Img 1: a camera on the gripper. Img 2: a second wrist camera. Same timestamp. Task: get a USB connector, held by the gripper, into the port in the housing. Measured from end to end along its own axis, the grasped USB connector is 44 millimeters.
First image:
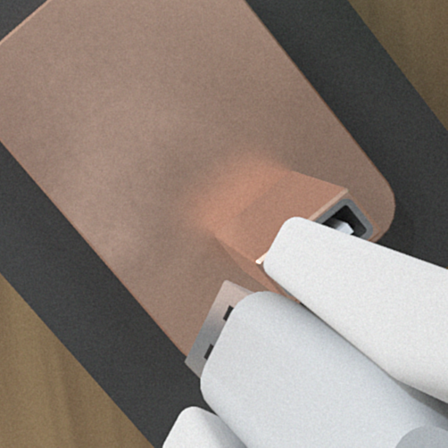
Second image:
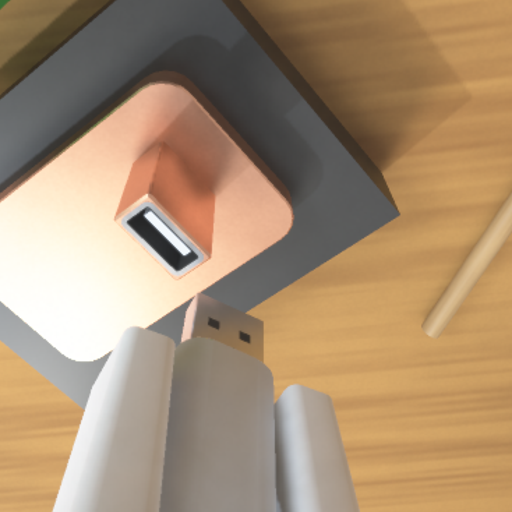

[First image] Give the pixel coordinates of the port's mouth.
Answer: [319, 247]
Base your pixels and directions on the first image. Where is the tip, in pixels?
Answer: [219, 327]
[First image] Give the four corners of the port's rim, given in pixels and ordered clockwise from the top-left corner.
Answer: [271, 264], [346, 203], [367, 230], [293, 291]
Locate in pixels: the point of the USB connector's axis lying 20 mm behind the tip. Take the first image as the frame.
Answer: [284, 379]
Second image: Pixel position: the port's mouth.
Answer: [162, 239]
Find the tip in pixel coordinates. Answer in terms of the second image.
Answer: [225, 315]
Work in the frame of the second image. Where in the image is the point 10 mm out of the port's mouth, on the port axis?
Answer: [154, 281]
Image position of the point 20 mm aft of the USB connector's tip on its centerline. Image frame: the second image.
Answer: [216, 418]
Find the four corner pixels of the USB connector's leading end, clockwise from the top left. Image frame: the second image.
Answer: [197, 290], [264, 320], [251, 340], [186, 310]
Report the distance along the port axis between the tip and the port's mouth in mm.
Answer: 1.7 mm
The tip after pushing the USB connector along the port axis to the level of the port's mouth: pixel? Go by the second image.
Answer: [225, 308]
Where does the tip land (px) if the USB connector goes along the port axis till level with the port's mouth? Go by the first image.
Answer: [215, 323]
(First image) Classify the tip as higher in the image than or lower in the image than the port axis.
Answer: Lower
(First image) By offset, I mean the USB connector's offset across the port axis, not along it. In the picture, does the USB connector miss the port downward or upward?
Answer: It misses downward in the picture.
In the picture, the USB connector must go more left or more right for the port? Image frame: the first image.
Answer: More right
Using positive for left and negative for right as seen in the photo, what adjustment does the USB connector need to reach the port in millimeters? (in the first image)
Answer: -13.2 mm
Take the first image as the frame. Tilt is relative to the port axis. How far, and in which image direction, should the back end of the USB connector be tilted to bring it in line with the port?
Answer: 2° to the left
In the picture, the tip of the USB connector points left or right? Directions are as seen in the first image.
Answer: left
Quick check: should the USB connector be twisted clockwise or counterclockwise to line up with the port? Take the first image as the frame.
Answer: clockwise
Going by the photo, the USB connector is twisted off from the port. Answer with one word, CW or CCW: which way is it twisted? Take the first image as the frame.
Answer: CCW
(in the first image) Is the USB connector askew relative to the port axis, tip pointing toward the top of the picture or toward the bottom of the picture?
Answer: Down
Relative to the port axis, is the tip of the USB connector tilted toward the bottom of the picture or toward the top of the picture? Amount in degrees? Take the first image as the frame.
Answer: 2° down
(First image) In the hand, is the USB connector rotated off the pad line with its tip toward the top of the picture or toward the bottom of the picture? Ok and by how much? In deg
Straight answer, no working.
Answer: 5° down
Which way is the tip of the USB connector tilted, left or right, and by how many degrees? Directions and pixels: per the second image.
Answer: Right, 2 degrees
